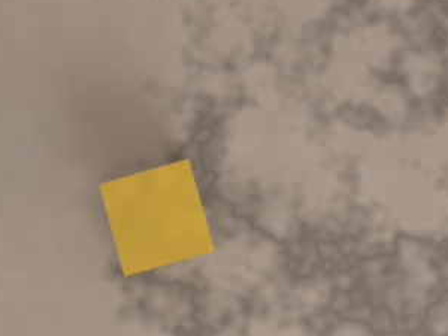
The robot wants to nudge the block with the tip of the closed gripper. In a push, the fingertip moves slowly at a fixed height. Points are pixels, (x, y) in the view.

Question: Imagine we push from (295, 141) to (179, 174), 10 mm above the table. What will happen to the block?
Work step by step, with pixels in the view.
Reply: In the view, it goes mostly left.
The center of mass is at (158, 217).
The push's line passes above the center of mass.
Pushing left, above the center of mass, turns it counterclockwise.
Answer: It slides, and turns counterclockwise by about 5° (seen from above).
